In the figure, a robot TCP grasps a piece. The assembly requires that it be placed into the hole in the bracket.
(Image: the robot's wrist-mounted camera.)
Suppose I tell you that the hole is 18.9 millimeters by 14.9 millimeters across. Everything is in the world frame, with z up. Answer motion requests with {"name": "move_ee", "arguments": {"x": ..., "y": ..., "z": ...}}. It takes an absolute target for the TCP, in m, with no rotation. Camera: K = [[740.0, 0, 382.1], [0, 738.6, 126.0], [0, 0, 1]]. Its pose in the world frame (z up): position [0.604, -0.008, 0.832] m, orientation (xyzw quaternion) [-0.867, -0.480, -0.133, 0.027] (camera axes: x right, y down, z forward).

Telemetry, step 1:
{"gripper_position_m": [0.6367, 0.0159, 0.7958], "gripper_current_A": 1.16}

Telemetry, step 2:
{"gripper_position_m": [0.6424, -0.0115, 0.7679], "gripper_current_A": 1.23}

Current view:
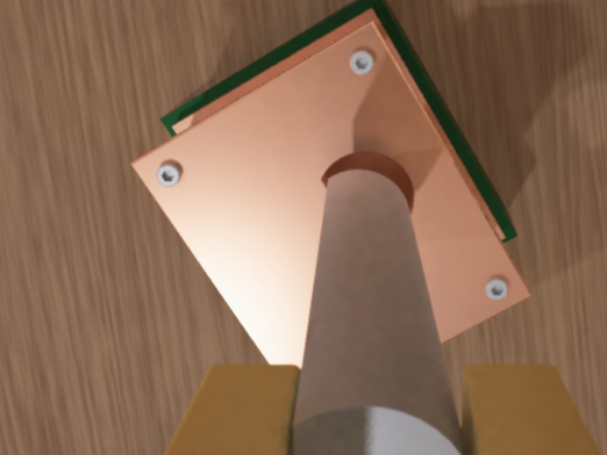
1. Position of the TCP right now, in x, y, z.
[0.6424, -0.0115, 0.7679]
